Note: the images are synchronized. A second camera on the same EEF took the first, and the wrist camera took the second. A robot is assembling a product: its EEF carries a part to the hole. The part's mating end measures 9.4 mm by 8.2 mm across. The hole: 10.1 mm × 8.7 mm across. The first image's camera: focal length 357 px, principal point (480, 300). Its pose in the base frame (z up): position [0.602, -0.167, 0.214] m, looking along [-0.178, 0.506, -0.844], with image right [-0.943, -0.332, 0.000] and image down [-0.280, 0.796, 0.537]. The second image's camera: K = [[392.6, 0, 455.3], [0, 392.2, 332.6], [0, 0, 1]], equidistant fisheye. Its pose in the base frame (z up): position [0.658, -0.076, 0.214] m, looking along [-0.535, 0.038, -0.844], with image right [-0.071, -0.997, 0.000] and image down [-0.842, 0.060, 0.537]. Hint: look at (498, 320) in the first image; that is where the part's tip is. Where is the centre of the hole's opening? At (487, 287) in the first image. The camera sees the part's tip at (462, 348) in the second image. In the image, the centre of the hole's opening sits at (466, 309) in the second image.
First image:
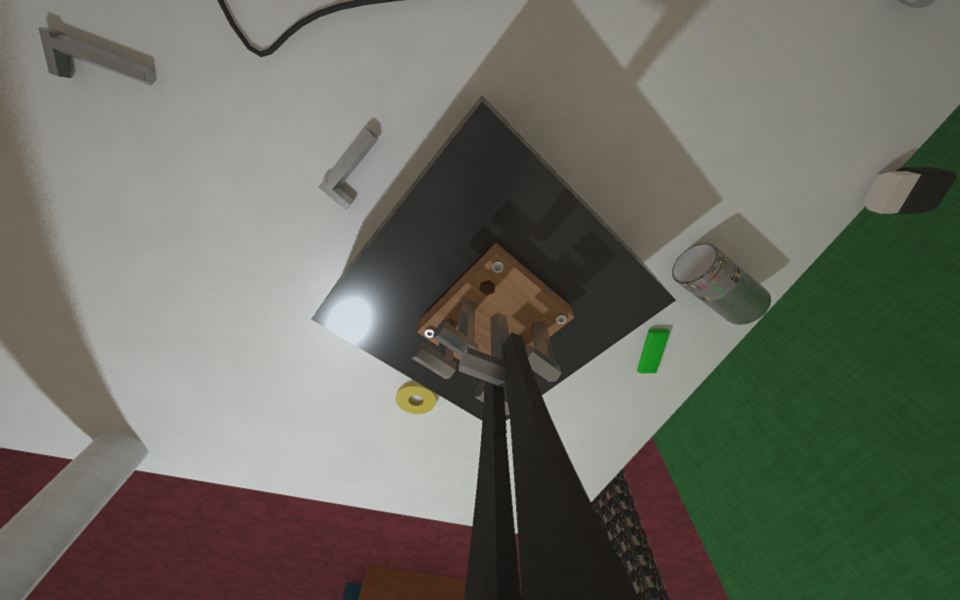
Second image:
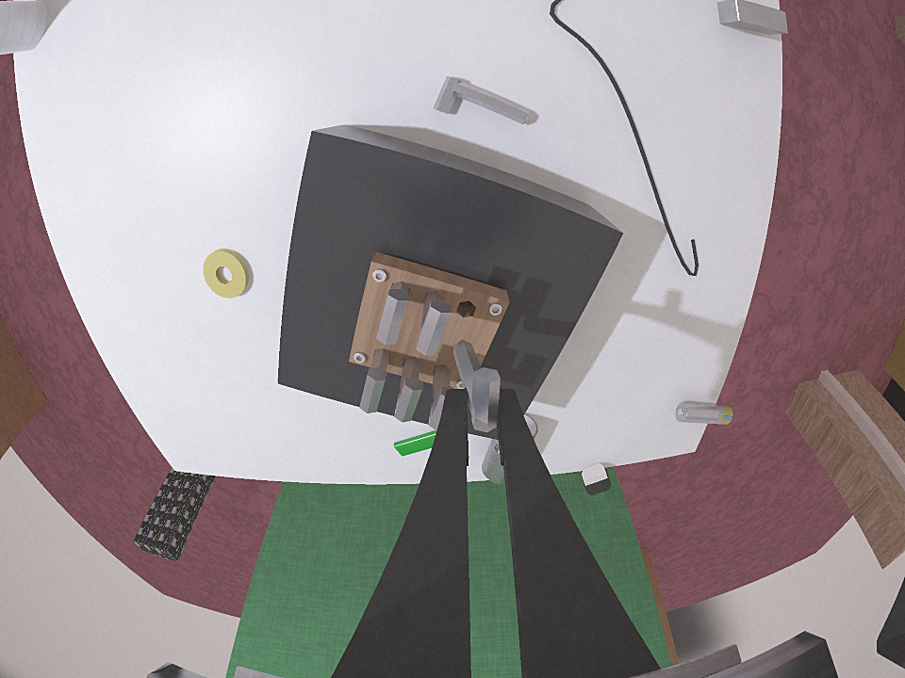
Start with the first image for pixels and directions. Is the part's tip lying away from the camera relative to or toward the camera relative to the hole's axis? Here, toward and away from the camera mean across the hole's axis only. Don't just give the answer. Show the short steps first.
The first image: tip at (498, 320), hole at (487, 287)
The second image: tip at (462, 348), hole at (466, 309)
Let g be the gap along the axis, d the offset away from the first image's camera, and s the offset to the right in the first image
s ≈ 4.9 mm
In the first image it looks 16.3 mm out along the axis: 0.51 g + 0.86 d - 0.02 s = 16.3
In the second image it looks -2.6 mm across the axis (right is positive): -0.91 d + 0.41 s = -2.6
Solving: g = 23.6 mm, d = 5.1 mm
Answer: Away

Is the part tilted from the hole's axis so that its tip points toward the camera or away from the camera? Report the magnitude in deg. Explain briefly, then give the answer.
Tip at (498, 320)
50 mm back along its center line: (503, 379)
If it were straight, that would be at (504, 397)
The difference has a component of 16.6 px toward the camera
At about 1.9 px/mm, that's 16.6 / 1.9 = 8.7 mm
Its rear end leans asin(8.7 / 50) = 10° that way, so its tip points away from the camera
Answer: Away, 10°

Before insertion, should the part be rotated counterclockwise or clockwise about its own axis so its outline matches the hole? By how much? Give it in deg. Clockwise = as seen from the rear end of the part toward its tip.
Clockwise, 18°

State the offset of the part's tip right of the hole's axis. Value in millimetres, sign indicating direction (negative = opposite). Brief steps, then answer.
Tip at (498, 320), hole at (487, 287)
Gap along the axis ≈ 23.8 mm
Pushed straight in, it lands at (496, 295)
Its miss has a component of 8.9 px right
Scale that way ≈ 1.82 px/mm
Offset = 8.9 / 1.82 = 4.9 mm
Answer: 4.9
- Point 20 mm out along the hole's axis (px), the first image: (488, 308)
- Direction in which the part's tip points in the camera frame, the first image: [0.01, -0.38, 0.92]
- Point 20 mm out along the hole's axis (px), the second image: (467, 331)
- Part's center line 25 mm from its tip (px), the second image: (473, 379)
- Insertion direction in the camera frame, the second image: [0.00, -0.54, 0.84]
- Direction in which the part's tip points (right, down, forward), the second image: [-0.15, -0.46, 0.87]
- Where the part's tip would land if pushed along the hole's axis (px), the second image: (461, 321)

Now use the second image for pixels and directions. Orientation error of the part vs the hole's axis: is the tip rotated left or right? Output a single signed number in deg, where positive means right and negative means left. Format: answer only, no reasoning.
-9
